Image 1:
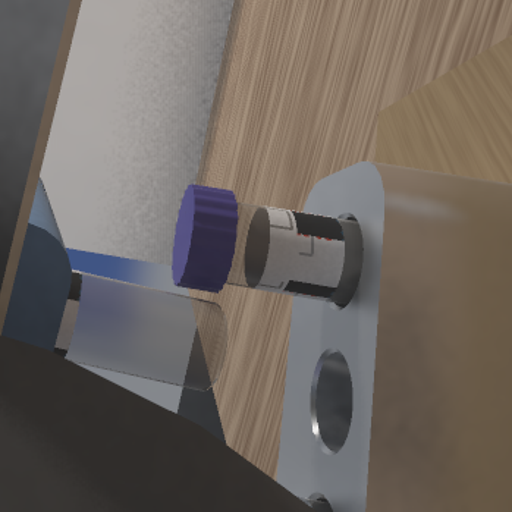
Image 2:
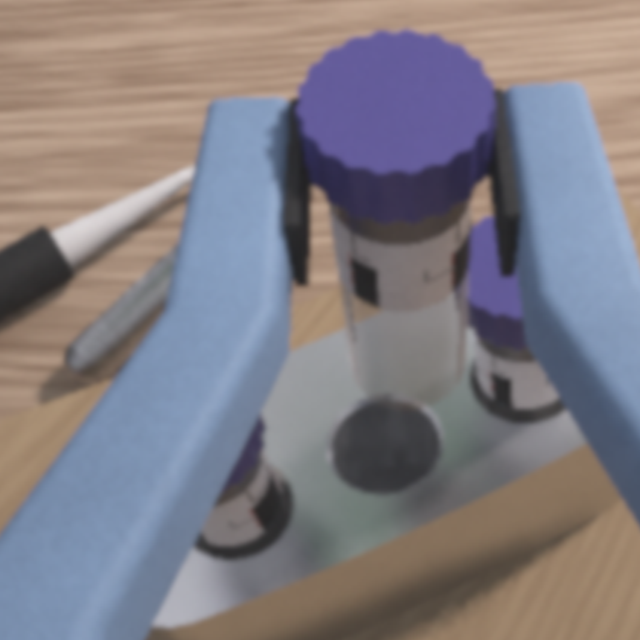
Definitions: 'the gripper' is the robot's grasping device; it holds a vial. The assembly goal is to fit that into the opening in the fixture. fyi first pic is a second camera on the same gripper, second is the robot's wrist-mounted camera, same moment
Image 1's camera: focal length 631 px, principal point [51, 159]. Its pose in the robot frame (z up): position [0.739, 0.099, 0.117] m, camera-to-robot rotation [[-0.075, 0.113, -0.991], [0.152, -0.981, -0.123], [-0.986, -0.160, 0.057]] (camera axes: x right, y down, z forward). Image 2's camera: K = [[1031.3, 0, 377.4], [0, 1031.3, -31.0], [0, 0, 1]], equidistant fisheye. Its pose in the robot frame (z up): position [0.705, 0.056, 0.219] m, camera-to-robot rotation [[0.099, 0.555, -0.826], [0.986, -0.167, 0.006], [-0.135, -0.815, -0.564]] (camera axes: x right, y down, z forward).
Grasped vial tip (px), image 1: [212, 347]
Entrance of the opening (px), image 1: [330, 399]
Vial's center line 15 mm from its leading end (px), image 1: [139, 330]
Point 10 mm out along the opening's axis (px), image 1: [279, 390]
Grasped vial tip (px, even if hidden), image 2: [408, 362]
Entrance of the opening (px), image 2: [384, 442]
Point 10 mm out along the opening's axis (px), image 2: [376, 414]
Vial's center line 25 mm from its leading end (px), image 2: [403, 271]
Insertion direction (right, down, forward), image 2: [0.13, 0.81, 0.56]
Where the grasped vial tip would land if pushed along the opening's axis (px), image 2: [424, 439]
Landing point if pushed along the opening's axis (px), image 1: [338, 369]
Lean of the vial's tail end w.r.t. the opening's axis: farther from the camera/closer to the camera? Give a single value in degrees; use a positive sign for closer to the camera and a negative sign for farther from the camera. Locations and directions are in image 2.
5
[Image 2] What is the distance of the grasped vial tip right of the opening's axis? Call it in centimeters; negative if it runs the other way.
0.66
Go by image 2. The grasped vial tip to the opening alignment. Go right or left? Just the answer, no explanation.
Left
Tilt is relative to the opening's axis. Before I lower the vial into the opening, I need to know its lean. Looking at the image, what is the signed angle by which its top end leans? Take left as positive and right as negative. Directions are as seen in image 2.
-4°
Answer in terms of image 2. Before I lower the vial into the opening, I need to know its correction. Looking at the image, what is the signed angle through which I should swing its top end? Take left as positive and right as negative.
4°
